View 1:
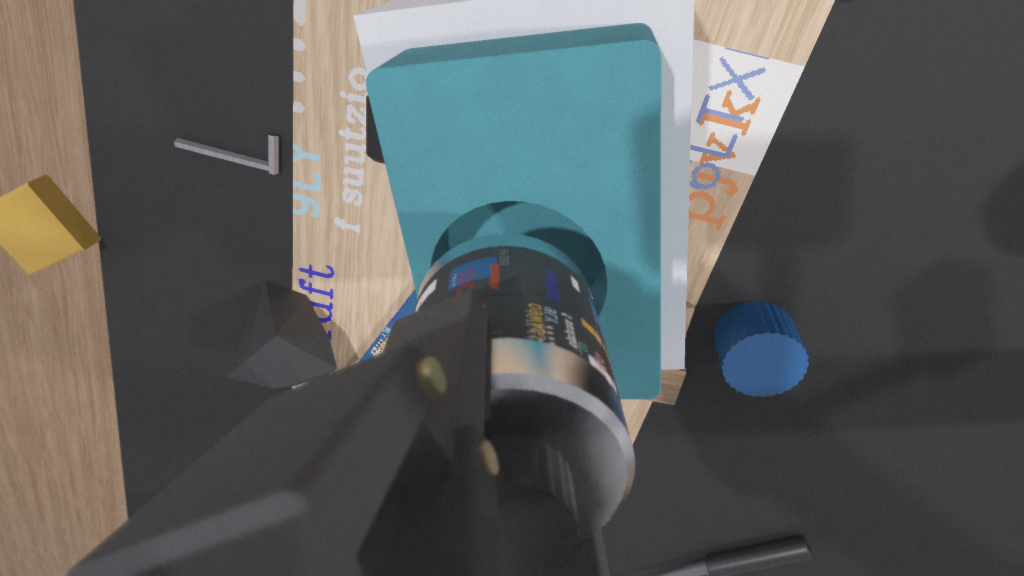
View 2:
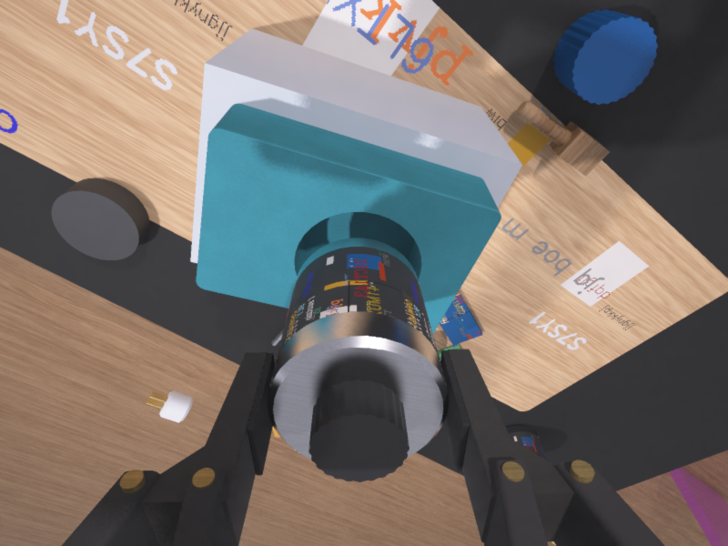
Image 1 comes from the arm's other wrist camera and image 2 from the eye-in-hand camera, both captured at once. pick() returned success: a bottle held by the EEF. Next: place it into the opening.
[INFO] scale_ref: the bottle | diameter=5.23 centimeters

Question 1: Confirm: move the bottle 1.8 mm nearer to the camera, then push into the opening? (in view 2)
No. Swing the bottle's back end 9° further from the camera, pivoting on its leading end. Then make that move, and guide it straight in.
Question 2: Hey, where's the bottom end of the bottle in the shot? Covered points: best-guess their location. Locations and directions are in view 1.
(504, 310)
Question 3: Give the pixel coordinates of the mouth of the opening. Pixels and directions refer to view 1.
(517, 283)
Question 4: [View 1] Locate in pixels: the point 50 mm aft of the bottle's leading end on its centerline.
(506, 426)
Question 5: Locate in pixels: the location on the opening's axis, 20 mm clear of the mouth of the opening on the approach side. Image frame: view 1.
(508, 318)
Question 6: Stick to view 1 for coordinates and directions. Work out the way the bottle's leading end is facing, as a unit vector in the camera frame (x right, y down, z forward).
[-0.02, -0.48, 0.88]
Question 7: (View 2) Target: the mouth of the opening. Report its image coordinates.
(358, 267)
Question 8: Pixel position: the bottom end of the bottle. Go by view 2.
(357, 292)
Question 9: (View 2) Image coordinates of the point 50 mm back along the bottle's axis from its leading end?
(358, 374)
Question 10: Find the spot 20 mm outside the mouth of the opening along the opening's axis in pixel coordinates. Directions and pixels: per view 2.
(357, 296)
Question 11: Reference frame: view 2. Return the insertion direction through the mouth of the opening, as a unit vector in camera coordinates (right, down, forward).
[0.00, -0.62, 0.79]
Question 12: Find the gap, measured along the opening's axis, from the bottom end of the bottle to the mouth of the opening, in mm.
15.1 mm
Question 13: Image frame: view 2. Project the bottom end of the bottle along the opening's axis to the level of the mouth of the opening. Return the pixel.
(357, 270)
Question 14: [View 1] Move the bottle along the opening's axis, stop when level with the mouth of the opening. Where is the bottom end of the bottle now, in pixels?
(511, 284)
